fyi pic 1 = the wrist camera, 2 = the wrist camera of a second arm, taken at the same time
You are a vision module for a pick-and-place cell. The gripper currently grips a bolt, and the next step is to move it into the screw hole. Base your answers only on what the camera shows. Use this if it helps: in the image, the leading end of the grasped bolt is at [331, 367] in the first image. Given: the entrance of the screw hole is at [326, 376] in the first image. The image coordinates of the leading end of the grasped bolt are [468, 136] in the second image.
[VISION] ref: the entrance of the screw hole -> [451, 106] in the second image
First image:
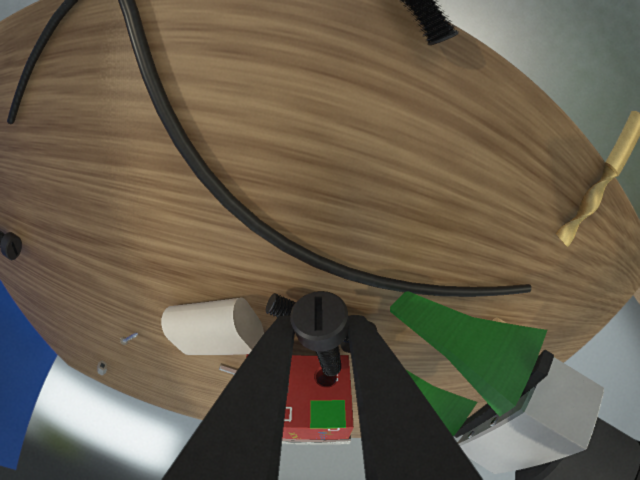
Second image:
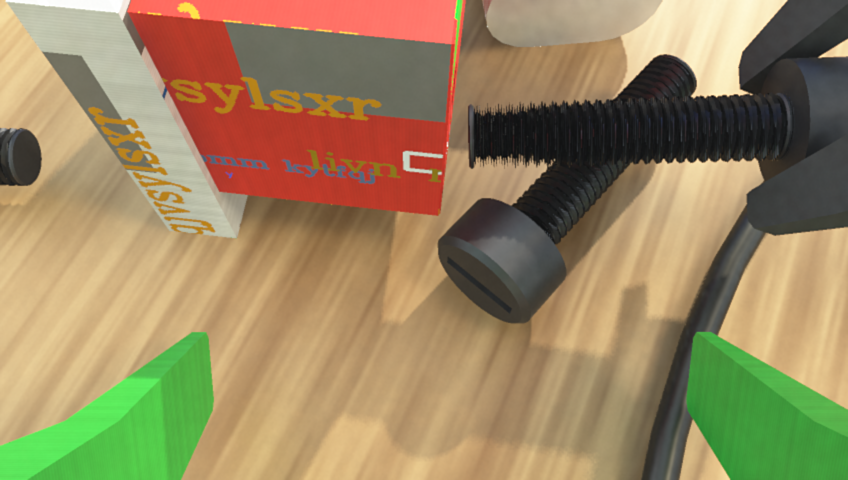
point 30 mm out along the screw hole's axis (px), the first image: [326, 353]
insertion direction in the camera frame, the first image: [0.02, 0.80, 0.60]
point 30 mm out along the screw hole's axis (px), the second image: [622, 123]
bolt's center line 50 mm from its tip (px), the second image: [757, 127]
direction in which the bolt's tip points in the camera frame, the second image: [-1.00, 0.02, 0.10]
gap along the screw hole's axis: 3.6 mm
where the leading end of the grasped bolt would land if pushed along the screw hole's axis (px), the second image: [448, 134]
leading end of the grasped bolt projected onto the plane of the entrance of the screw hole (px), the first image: [331, 369]
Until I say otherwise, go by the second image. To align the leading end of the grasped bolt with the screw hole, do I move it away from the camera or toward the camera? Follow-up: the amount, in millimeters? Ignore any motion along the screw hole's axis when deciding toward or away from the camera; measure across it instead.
toward, 1.7 mm
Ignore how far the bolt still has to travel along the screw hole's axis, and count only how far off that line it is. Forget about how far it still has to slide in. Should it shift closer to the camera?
Yes
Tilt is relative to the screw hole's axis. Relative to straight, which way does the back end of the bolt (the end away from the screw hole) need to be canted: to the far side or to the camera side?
Far side
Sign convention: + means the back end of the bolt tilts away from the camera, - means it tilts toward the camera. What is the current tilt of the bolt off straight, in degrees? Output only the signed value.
-2
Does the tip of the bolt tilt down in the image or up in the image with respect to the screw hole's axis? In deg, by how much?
down, 8 degrees
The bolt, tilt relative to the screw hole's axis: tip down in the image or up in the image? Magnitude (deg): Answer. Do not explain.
down, 8 degrees
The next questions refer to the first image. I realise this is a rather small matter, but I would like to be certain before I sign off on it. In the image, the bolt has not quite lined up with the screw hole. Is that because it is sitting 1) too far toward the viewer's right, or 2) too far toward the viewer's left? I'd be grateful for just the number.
1
